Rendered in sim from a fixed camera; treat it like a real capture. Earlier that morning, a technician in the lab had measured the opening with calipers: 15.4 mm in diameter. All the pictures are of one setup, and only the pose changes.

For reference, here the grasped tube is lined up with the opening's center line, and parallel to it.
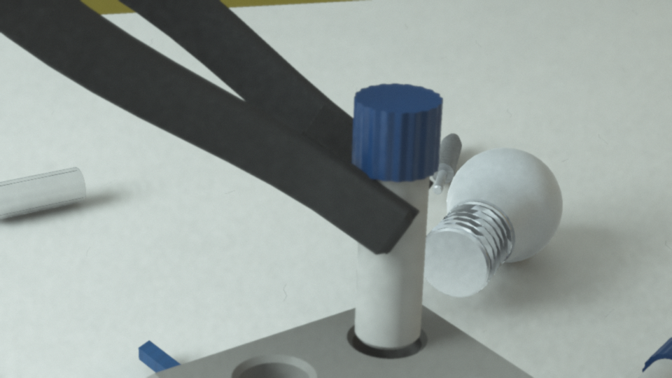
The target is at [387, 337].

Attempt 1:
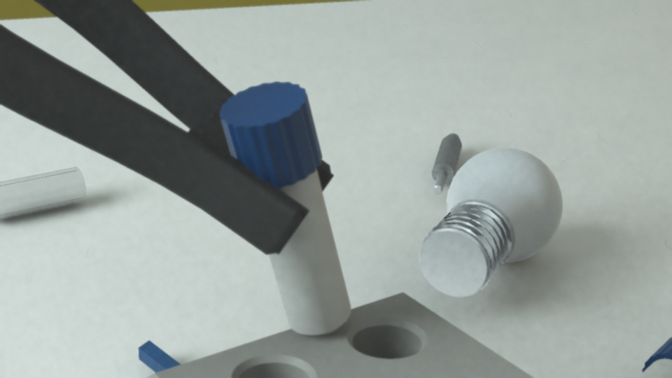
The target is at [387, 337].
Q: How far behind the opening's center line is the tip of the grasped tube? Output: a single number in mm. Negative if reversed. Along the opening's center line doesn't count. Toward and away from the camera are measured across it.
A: +4

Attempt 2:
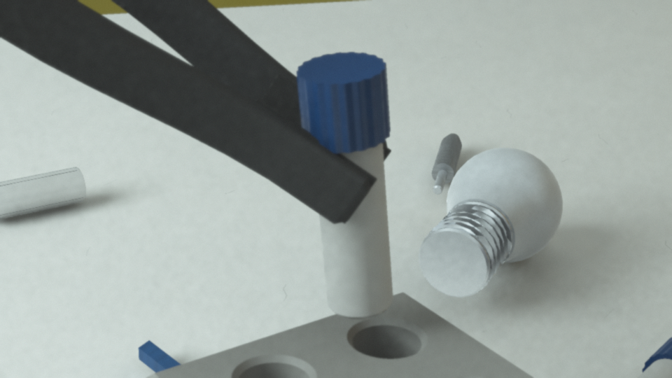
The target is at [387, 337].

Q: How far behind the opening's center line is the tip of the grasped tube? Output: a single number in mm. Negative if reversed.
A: +1

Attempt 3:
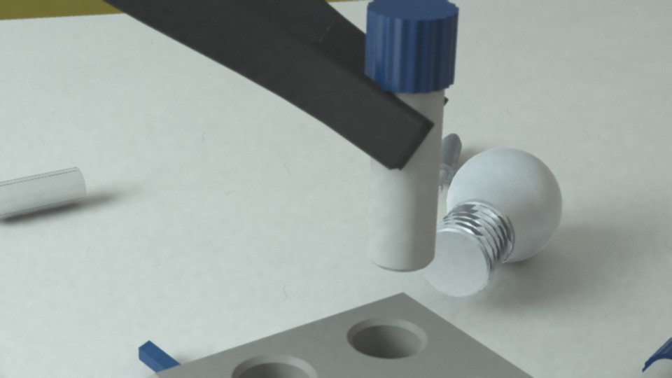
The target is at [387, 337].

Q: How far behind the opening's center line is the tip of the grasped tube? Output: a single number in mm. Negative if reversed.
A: 0

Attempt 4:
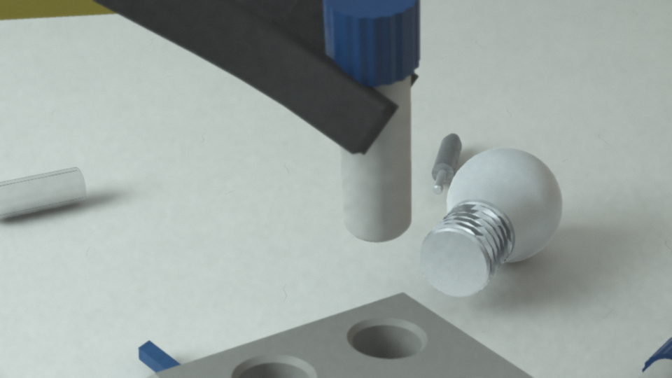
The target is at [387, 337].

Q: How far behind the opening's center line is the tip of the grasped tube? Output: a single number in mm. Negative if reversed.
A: +1
